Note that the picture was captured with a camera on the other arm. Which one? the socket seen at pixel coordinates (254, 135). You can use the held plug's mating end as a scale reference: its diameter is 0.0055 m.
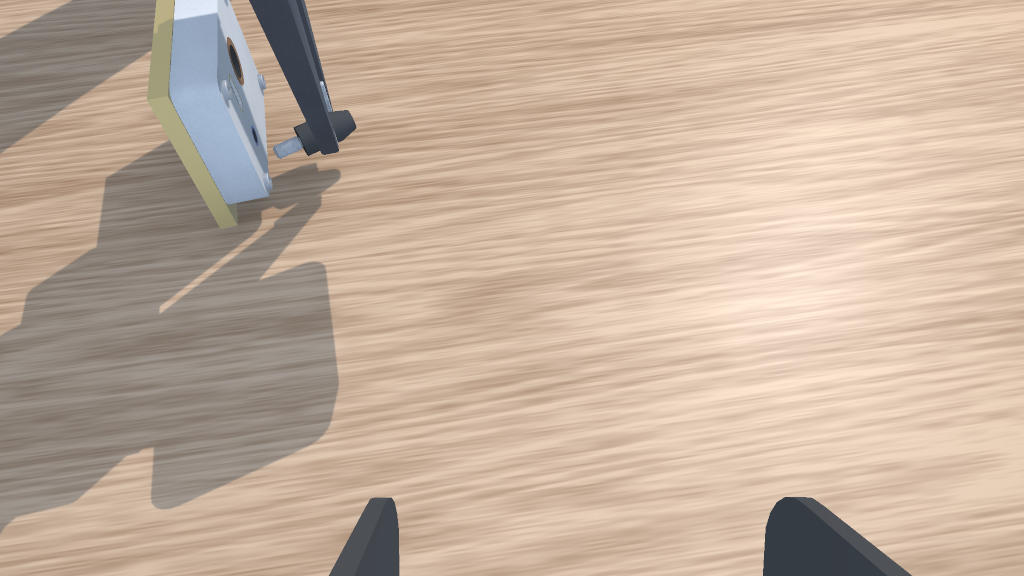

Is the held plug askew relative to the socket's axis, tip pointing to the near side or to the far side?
near side

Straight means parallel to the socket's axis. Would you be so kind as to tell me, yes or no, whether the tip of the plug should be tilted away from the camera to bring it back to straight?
Yes

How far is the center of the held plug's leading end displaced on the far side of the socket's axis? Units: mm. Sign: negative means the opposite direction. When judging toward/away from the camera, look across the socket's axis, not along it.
+1.0

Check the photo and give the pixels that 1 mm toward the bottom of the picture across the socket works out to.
2.7

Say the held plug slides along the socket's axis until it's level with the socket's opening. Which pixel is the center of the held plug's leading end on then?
(261, 156)

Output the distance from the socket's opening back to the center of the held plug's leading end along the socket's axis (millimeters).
5.6 mm

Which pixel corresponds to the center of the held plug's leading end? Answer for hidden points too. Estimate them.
(275, 153)

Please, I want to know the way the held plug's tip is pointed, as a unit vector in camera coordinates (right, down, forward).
[-0.85, 0.46, -0.24]

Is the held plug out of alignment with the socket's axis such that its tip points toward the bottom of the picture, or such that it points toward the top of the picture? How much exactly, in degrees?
down, 12.4°

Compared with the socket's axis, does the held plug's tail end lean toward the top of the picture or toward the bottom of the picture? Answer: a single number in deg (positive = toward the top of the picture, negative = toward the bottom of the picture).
+12.4

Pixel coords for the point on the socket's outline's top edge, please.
(252, 127)

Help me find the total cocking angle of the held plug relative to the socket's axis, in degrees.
17.1°
